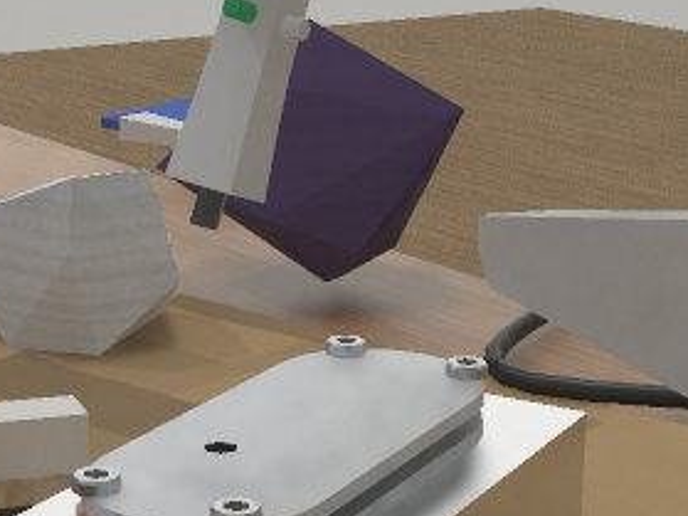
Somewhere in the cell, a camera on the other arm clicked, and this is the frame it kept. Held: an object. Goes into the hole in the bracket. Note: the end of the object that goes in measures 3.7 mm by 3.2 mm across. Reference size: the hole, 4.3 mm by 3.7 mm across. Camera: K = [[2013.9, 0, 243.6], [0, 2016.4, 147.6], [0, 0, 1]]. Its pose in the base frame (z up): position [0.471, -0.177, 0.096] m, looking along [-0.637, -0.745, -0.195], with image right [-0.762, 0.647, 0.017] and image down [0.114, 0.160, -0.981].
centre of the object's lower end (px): [203, 226]
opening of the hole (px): [220, 447]
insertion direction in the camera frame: [-0.02, 0.98, 0.20]
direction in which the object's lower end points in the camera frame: [-0.27, 0.96, 0.00]
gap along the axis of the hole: 29.8 mm
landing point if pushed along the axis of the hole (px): [200, 463]
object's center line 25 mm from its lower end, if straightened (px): [206, 19]

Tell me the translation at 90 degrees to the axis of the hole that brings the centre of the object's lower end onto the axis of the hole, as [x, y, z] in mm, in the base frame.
[-5.5, -2.8, 0.0]

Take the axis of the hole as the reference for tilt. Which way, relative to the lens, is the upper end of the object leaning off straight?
Away from the lens

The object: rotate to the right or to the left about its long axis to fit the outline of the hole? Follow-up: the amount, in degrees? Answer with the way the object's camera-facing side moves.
Hard to tell from this view: somewhere between 6° right and 44° right. A closer look or another angle would help.

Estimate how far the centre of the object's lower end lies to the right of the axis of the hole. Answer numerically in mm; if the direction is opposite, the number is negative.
-2.5

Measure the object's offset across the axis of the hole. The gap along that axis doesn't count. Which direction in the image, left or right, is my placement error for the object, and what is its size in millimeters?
Left, 2.5 mm

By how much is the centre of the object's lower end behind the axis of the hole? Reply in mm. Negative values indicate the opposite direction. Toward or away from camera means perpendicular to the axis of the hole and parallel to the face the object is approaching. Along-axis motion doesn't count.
-5.7

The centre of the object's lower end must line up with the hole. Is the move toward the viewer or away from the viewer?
away

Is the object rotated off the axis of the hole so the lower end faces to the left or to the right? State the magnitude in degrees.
left, 15°

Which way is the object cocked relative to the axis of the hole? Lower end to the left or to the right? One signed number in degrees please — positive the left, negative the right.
15

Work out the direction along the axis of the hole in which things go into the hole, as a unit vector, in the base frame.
[0.00, 0.00, -1.00]

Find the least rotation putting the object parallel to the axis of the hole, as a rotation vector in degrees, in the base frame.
[1, 19, 0]
